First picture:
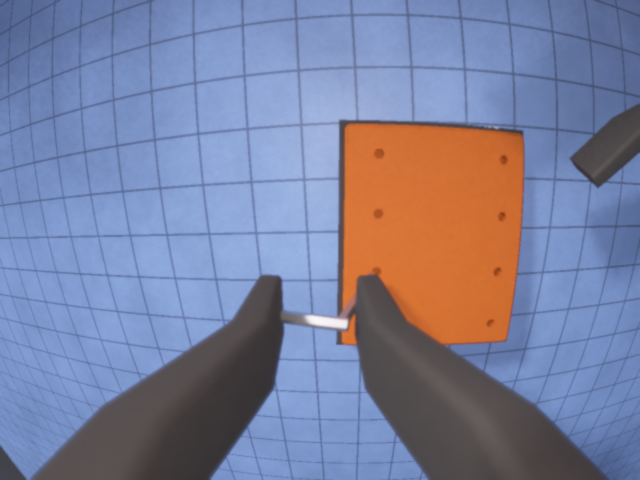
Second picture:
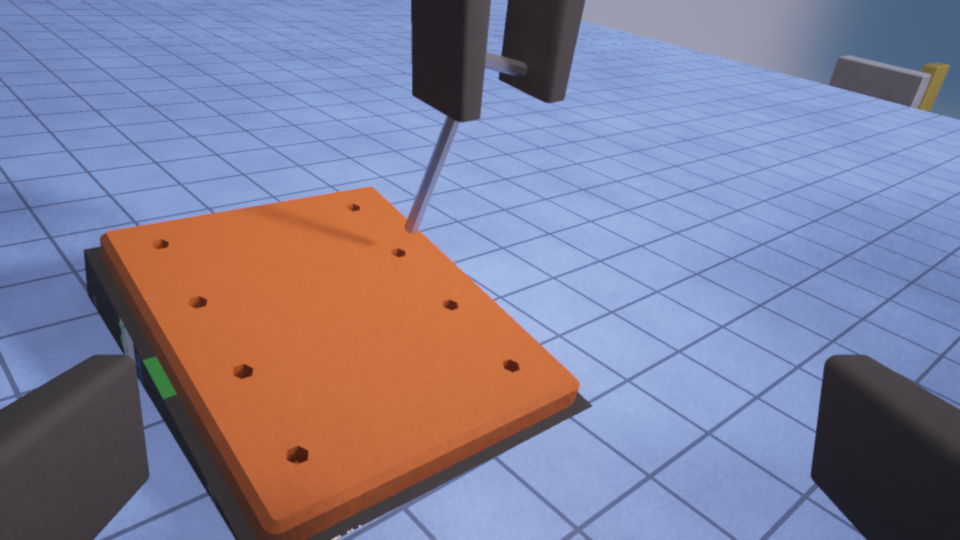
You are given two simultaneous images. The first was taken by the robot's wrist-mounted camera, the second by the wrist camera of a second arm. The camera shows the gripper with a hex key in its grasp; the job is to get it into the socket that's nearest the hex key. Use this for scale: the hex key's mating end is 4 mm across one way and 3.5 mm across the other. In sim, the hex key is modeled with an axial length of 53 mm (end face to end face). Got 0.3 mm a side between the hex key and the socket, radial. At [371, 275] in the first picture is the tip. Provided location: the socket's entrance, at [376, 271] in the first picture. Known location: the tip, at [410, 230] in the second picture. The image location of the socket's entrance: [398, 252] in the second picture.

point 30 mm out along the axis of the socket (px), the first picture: [382, 293]
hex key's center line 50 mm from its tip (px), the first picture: [341, 323]
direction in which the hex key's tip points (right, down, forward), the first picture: [0.31, -0.15, 0.94]
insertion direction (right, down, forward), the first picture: [0.09, -0.14, 0.99]
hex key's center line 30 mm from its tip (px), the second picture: [447, 133]
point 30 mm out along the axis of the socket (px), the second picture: [416, 159]
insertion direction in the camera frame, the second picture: [-0.22, 0.80, 0.56]
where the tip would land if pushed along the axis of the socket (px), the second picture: [406, 251]
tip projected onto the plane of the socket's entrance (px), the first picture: [370, 271]
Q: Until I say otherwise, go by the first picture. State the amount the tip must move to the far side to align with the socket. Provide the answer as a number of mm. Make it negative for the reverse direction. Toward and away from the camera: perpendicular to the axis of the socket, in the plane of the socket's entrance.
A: 1.0
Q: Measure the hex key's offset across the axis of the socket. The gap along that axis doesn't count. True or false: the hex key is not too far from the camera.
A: True
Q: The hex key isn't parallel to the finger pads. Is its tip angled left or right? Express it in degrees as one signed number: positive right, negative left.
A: 17.9
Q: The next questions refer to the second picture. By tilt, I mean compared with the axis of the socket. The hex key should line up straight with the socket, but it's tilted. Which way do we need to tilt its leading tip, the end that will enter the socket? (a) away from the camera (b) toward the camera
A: a
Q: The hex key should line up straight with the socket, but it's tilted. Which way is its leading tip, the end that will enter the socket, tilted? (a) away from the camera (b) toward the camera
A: b
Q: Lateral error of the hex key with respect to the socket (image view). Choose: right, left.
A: Right
